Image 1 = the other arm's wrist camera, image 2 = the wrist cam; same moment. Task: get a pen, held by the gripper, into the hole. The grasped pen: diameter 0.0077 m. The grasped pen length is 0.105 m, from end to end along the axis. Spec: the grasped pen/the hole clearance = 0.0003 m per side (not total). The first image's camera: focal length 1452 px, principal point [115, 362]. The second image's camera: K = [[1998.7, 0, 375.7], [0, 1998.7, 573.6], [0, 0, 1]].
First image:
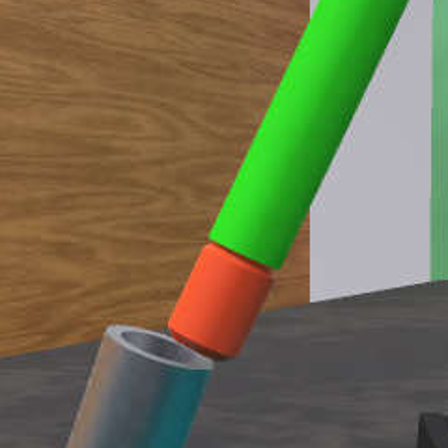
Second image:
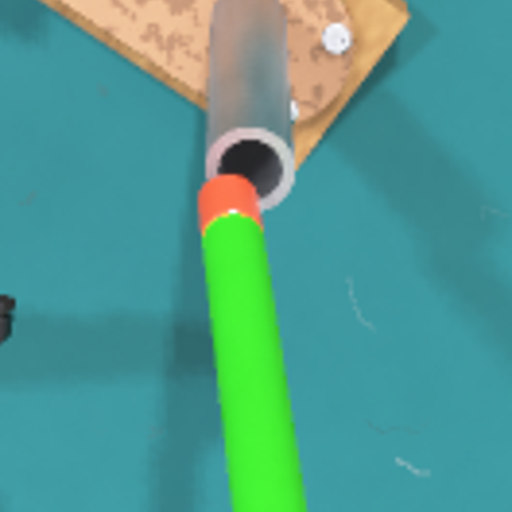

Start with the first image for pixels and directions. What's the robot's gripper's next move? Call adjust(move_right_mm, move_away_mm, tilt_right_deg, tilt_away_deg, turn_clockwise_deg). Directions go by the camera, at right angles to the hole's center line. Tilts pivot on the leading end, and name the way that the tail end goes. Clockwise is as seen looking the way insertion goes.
adjust(-3.7, 2.0, -6, -6, 0)
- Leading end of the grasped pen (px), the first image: [198, 349]
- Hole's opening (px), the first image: [159, 347]
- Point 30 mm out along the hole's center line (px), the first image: [260, 57]
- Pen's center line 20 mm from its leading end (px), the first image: [286, 163]
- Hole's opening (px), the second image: [250, 170]
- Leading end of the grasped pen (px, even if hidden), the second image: [227, 197]
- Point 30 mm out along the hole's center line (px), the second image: [251, 271]
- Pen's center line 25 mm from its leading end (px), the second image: [242, 306]
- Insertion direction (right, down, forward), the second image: [-0.06, -0.55, 0.83]
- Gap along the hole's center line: 2 mm
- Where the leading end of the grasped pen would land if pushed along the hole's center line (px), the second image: [227, 193]
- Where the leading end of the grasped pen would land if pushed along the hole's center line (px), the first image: [193, 363]

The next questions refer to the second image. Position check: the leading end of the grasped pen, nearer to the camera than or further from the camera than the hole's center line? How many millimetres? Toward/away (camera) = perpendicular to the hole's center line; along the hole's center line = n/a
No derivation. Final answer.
3 mm further

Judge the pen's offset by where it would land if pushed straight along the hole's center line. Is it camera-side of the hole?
No.
